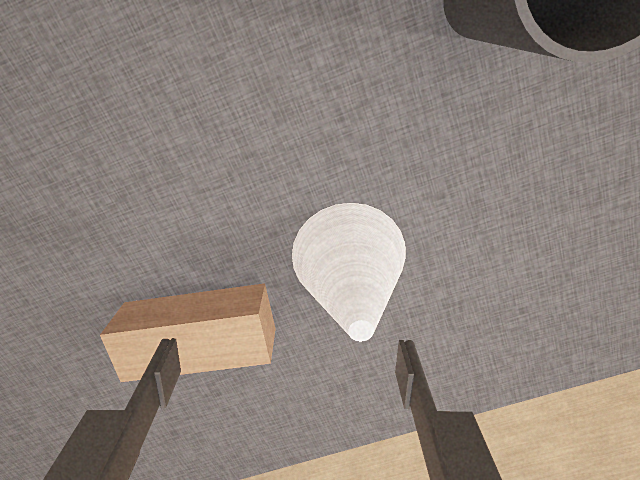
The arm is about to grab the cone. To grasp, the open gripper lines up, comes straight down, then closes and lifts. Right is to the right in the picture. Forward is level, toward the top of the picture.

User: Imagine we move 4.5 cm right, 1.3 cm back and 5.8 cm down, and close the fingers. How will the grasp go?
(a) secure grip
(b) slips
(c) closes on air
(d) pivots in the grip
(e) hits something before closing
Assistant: a

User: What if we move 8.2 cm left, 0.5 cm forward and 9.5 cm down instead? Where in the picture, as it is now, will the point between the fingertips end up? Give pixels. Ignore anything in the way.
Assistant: (167, 251)

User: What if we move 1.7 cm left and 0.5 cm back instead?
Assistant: (250, 364)

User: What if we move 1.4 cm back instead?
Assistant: (289, 380)

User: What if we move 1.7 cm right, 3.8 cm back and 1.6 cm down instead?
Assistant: (325, 393)

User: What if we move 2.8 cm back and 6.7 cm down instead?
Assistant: (295, 319)

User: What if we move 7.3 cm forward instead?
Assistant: (282, 196)

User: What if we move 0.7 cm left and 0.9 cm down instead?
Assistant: (273, 342)

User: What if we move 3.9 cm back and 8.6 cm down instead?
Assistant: (297, 316)
